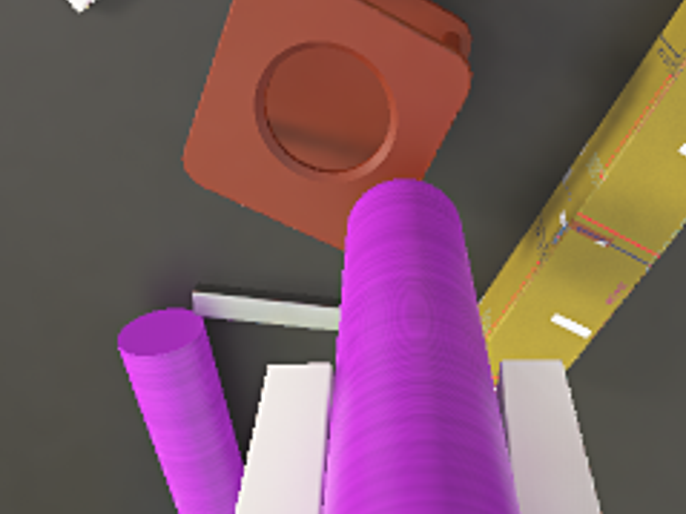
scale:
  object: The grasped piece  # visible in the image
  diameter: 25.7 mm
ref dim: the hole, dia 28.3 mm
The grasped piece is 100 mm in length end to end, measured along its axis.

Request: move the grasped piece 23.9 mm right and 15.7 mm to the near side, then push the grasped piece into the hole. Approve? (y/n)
No. That move goes the wrong way. Swing the grasped piece's back end 5.1° left and 3.0° to the far side, pivoting on its tip. Move the grasped piece 23.9 mm left and 15.7 mm to the near side. Then slide it straight in.

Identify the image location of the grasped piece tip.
[404, 233]

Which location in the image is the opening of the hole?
[325, 116]

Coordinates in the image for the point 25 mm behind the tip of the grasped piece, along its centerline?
[407, 288]

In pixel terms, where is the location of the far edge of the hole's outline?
[311, 173]

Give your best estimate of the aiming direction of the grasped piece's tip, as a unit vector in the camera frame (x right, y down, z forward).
[-0.06, -0.56, 0.83]

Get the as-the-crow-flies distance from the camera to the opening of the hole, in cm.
17.5 cm

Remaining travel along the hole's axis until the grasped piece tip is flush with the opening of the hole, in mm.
11.9 mm

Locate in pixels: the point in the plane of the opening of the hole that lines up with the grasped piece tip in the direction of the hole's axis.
[408, 210]
